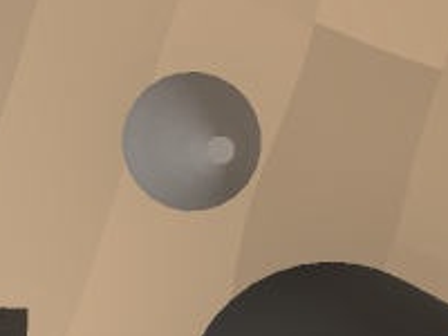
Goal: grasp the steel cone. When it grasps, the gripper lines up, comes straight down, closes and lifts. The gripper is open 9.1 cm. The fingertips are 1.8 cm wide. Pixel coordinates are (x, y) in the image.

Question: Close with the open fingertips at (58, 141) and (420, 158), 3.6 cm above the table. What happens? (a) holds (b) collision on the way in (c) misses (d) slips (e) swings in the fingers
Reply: a
